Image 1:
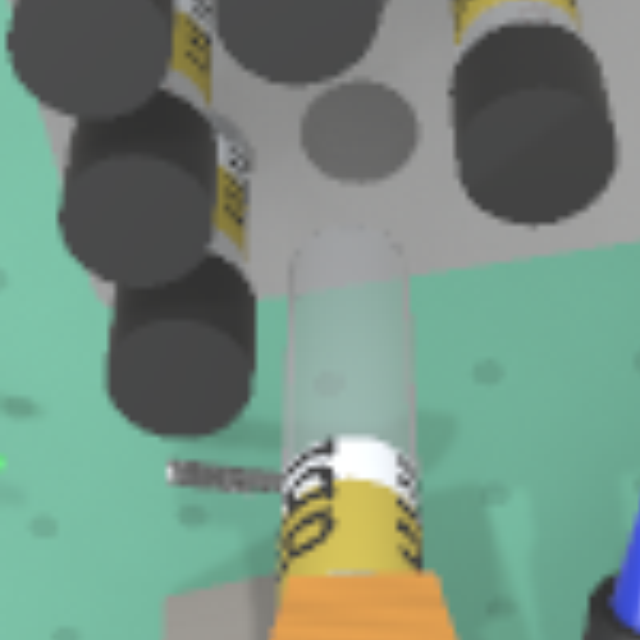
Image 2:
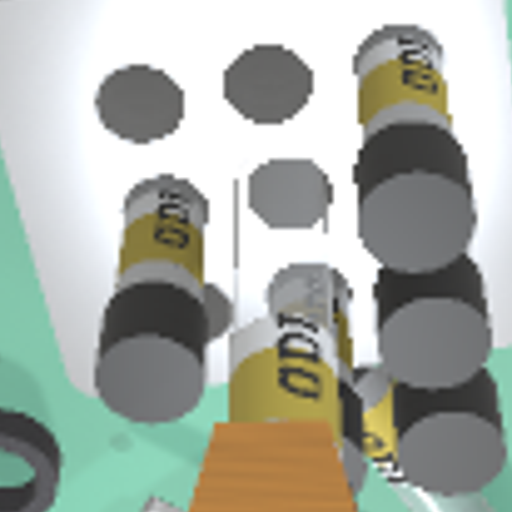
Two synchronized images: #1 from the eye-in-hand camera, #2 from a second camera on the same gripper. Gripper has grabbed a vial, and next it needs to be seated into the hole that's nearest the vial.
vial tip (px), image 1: [349, 269]
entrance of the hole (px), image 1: [359, 133]
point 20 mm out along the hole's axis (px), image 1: [363, 242]
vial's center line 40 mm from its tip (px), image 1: [350, 547]
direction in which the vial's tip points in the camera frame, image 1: [0.04, -0.58, 0.81]
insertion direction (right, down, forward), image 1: [0.03, -0.60, 0.80]
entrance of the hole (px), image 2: [268, 84]
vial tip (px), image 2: [279, 184]
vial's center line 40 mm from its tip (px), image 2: [283, 399]
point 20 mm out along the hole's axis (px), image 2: [267, 164]
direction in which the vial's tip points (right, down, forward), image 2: [0.04, -0.58, 0.81]
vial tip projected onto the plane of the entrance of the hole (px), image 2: [279, 85]
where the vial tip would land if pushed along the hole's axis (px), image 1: [344, 133]
